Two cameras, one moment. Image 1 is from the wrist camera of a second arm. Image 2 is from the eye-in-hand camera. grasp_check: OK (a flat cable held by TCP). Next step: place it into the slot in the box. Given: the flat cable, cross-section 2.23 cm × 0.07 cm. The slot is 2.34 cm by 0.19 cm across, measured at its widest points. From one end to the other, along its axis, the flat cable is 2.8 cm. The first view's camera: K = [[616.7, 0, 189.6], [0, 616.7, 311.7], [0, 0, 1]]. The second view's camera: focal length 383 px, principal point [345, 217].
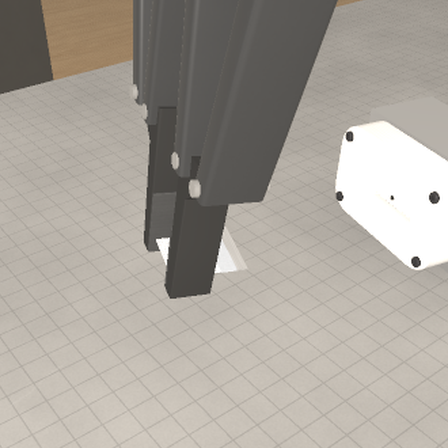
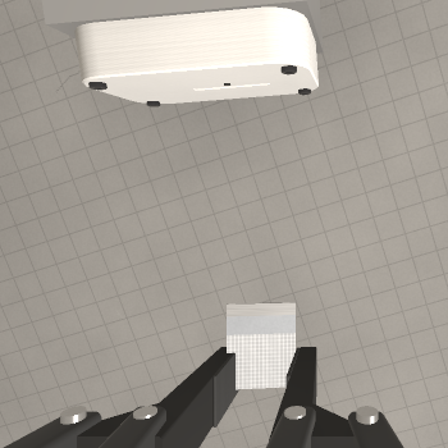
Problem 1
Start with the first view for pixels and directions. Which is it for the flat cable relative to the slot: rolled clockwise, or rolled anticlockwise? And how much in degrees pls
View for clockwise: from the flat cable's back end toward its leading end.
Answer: clockwise, 9 degrees
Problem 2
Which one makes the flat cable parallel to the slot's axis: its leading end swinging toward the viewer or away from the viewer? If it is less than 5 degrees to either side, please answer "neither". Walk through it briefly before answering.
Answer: Leading end at [236, 247]
20 mm back along its center line: [183, 253]
If it were straight, that would be at [184, 260]
The difference has a component of 0.4 px toward the viewer
At about 0.84 px/mm, that's 0.4 / 0.84 = 0.5 mm
Its back end leans asin(0.5 / 20) = 1° that way, so its leading end points away from the viewer
=> neither
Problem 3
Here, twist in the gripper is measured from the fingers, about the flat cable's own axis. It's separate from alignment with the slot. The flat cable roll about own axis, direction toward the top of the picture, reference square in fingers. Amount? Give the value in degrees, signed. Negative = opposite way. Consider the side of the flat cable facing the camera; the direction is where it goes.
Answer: -6
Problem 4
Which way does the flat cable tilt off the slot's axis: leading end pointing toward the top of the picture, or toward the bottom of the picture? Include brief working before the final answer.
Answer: Leading end at [236, 247]
20 mm back along its center line: [183, 253]
If it were straight, that would be at [184, 260]
The difference has a component of 7.7 px toward the top of the picture
At about 2.87 px/mm, that's 7.7 / 2.87 = 2.7 mm
Its back end leans asin(2.7 / 20) = 8° that way, so its leading end points toward the bottom of the picture
=> down
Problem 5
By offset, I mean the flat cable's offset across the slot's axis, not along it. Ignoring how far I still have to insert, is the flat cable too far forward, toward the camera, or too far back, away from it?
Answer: It's too far forward.
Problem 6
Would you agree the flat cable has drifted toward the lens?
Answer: Yes
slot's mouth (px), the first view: [390, 206]
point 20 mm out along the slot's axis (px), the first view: [347, 217]
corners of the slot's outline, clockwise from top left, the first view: [373, 190], [409, 219], [408, 223], [372, 194]
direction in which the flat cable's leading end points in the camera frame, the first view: [0.94, -0.13, 0.31]
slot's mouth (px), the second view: [231, 86]
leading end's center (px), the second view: [261, 303]
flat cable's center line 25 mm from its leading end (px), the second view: [261, 379]
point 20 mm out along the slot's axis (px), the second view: [238, 151]
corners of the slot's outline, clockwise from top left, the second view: [193, 89], [267, 83], [269, 84], [196, 90]
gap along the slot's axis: 69.6 mm
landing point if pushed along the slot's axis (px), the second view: [240, 84]
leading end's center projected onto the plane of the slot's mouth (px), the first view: [396, 205]
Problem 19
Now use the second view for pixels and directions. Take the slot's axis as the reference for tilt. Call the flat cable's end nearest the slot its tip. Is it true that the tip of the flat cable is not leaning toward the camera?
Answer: Yes
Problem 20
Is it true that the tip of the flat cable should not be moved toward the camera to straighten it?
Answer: No
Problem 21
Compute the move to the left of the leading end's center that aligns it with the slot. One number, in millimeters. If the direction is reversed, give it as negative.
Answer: 2.6
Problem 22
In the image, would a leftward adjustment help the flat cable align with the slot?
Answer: Yes
